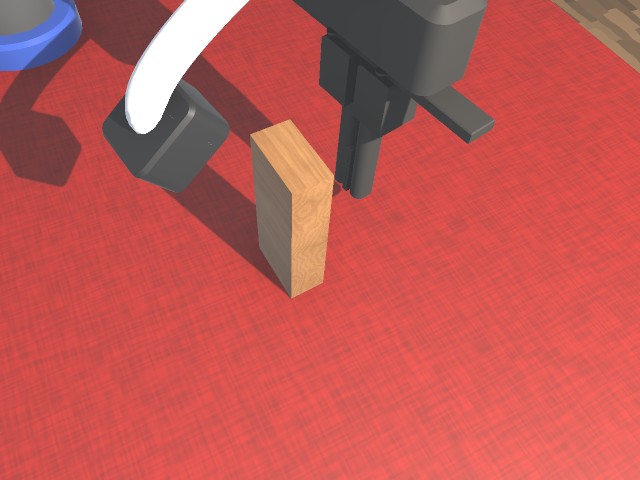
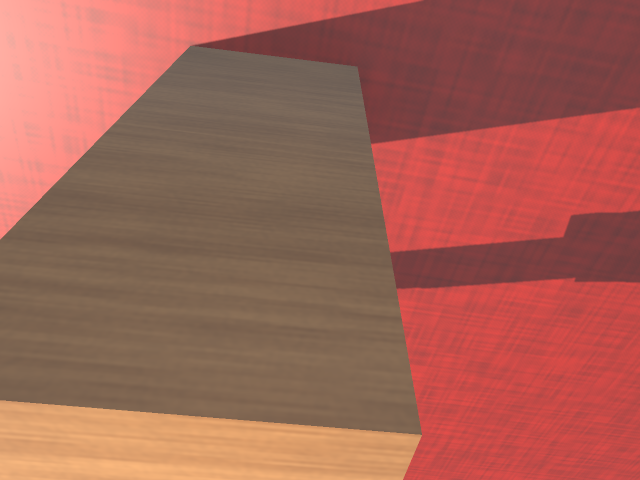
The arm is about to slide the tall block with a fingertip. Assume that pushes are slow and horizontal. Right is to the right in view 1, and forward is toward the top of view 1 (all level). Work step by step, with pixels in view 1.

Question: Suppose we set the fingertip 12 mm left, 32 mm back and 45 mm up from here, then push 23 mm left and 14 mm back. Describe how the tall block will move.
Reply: Center of mass: (290, 217)
Path: (340, 176) to (293, 196)
The push is 64 mm up, and the edge of the base is 10 mm past the center of mass.
Tipping takes table friction over about 0.2, and most tables have more.
Answer: It starts to tip over.
